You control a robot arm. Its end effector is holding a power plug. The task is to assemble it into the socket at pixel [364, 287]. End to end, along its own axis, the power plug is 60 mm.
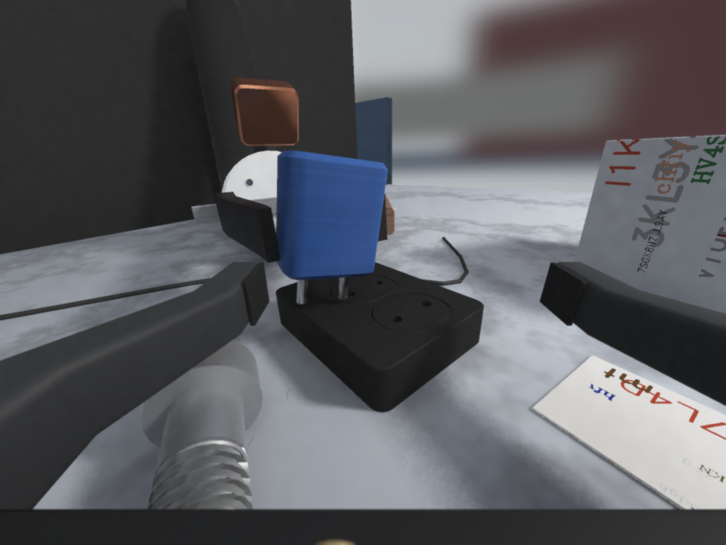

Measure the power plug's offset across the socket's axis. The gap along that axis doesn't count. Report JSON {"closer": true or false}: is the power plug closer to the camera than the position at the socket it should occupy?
{"closer": true}
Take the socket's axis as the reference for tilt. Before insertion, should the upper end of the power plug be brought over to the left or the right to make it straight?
left
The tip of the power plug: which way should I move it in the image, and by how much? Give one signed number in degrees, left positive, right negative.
-9°
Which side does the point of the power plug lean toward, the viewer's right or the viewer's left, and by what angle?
The viewer's left, 9°
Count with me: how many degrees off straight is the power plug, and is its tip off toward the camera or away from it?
2 degrees, toward the camera.
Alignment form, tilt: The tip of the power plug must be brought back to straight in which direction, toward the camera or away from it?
The tip must be brought back 2° away from the camera.
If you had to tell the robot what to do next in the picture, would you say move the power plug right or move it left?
I'd say move it right.
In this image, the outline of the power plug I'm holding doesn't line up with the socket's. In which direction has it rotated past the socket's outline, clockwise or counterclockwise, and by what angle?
Clockwise, 14°.
